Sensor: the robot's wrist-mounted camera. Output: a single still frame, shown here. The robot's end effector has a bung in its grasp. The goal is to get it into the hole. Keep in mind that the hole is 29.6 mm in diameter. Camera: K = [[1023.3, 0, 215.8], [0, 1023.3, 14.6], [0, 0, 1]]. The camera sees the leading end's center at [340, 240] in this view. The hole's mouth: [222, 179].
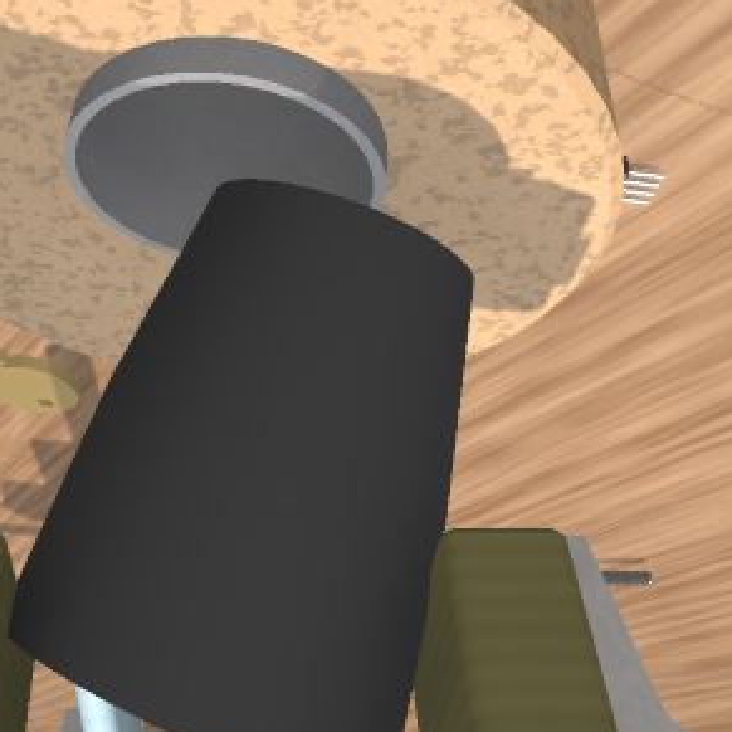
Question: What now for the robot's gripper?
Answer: Swing the bung's rear end 14° to the right and 17° nearer to the camera, pivoting on its leading end. Move the bung 1.16 cm to the left and 0.34 cm further from the camera. Then push it straight in.
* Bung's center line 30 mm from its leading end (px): [223, 597]
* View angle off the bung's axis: 74°
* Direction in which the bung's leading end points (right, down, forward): [0.35, -0.83, 0.42]
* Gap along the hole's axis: 0.76 cm
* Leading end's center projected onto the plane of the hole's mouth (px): [343, 172]
